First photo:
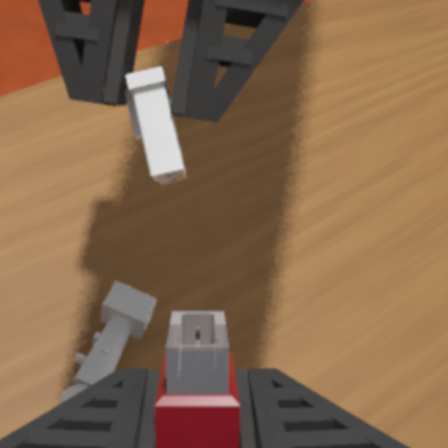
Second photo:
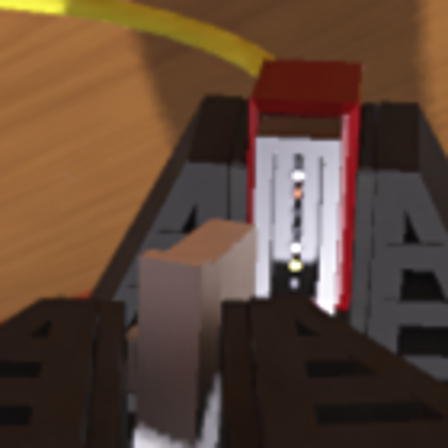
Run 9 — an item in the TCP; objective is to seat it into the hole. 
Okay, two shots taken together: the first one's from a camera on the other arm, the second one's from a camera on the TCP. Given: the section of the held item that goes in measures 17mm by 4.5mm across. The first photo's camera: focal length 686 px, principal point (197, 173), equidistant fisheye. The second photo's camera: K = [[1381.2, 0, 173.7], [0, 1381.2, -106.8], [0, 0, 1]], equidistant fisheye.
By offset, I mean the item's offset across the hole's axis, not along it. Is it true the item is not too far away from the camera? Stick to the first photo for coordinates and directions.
No
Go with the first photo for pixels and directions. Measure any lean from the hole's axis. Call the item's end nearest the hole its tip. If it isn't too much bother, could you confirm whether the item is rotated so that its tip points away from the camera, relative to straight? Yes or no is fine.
No
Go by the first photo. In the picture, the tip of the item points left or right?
right
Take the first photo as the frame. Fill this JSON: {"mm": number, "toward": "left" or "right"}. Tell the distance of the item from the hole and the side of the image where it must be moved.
{"mm": 4.0, "toward": "right"}
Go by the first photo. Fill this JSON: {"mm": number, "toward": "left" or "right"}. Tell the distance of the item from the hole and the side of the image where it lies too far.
{"mm": 4.0, "toward": "left"}
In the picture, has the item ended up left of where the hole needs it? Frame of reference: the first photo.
Yes
